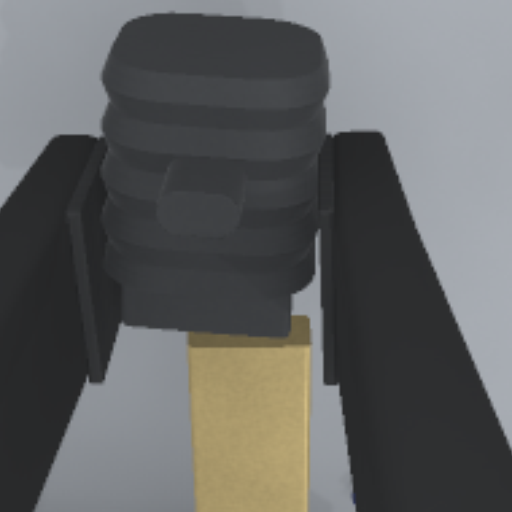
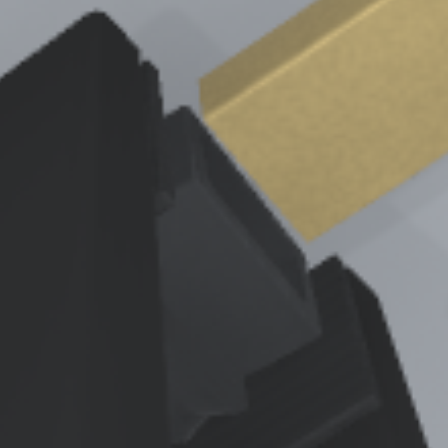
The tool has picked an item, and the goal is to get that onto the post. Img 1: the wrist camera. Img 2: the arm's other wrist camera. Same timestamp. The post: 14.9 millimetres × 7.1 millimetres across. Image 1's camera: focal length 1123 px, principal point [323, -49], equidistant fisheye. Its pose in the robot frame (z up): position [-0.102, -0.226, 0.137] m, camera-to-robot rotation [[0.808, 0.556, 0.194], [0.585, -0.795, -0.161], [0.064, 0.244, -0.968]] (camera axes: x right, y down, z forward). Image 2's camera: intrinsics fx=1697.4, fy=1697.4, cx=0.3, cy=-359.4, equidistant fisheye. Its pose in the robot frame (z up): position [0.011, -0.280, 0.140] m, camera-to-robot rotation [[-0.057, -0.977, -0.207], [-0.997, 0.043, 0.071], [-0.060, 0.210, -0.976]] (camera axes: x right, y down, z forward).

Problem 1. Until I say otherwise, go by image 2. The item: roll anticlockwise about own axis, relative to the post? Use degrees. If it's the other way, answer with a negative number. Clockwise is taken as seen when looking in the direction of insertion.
-3
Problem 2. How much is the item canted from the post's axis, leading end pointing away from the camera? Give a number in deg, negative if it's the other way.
1
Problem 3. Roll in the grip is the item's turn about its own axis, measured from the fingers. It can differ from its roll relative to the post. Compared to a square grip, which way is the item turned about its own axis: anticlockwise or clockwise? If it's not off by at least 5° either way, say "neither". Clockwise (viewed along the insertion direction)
neither
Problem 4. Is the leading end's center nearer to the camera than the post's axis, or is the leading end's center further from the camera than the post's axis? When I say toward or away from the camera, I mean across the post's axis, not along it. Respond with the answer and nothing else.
Further
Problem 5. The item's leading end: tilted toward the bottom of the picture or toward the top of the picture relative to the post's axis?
Down
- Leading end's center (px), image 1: [209, 307]
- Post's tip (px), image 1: [249, 331]
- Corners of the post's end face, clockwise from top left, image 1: [189, 315], [309, 314], [312, 346], [186, 347]
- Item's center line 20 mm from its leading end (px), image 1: [214, 159]
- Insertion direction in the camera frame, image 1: [-0.02, 0.97, 0.24]
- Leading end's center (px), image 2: [254, 219]
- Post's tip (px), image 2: [253, 161]
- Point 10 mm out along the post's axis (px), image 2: [152, 225]
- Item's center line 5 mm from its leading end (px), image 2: [203, 248]
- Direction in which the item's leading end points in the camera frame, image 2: [0.82, -0.55, -0.17]
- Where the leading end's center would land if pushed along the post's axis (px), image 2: [287, 199]
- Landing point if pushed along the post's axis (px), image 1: [209, 329]
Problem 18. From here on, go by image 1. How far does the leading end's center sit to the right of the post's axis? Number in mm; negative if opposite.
-4.8
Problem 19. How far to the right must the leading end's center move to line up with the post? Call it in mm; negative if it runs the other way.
4.8
